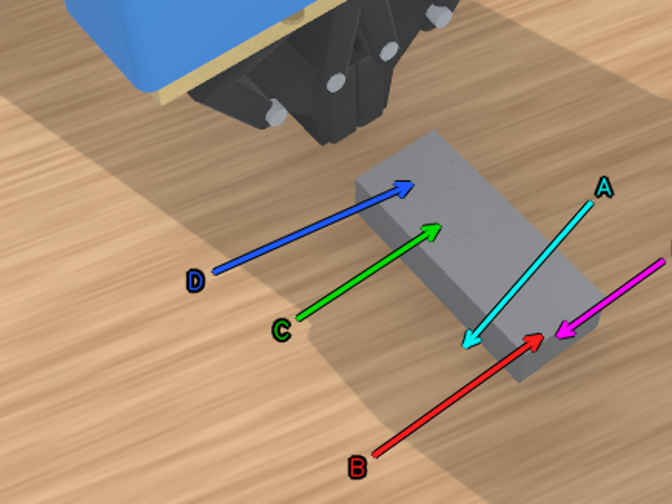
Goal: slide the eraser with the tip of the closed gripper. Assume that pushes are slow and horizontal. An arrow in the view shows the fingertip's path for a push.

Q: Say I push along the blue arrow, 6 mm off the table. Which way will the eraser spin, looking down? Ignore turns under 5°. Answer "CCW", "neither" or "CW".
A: CW
